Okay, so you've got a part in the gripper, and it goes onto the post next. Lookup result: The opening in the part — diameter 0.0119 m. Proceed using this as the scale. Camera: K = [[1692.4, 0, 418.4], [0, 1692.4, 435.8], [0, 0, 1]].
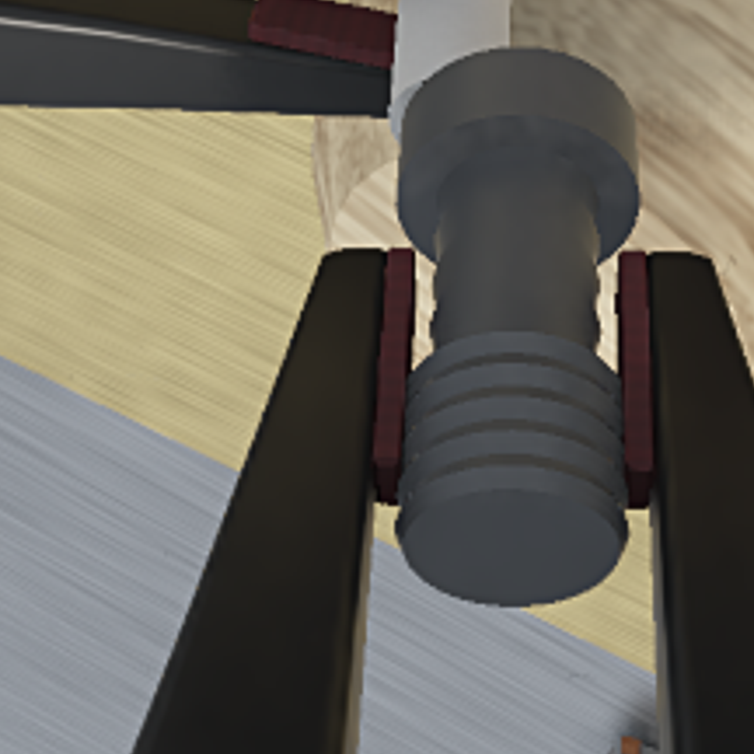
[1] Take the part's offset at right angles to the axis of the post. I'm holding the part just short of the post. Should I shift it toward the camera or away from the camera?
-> I should shift it away from the camera.
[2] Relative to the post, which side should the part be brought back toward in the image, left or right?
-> Left
